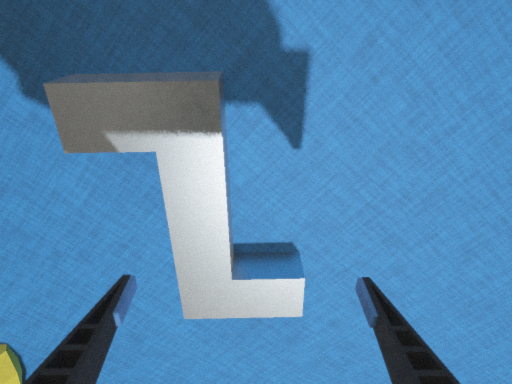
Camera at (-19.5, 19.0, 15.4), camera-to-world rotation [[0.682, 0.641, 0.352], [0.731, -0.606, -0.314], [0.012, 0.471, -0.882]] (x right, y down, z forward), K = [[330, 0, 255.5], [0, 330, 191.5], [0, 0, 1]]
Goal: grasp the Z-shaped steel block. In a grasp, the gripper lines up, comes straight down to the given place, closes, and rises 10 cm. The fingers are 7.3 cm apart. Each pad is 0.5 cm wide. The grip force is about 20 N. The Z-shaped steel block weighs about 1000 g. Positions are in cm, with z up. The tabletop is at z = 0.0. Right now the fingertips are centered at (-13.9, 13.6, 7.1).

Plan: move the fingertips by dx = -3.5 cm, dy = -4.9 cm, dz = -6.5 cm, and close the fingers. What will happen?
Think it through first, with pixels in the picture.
Open fingertips: (61, 203) and (204, 205)
Their height above the table: 0.6 cm
Way in: a finger hits the Z-shaped steel block at (202, 219).
Answer: A finger hits the Z-shaped steel block on the way in.

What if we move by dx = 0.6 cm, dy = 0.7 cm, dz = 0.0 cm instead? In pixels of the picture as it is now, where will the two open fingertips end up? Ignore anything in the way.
(165, 280) and (384, 282)

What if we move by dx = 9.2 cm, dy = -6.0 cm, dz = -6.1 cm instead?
(223, 338) and (335, 339)

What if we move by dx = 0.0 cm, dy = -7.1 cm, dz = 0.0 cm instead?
(26, 374) and (209, 374)

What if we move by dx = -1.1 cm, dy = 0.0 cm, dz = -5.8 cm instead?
(155, 181) and (309, 184)

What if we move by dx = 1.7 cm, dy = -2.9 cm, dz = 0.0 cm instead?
(125, 346) and (318, 347)

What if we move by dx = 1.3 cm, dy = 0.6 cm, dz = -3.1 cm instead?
(193, 238) and (364, 241)

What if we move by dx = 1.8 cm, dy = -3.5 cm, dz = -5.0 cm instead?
(152, 265) and (293, 267)
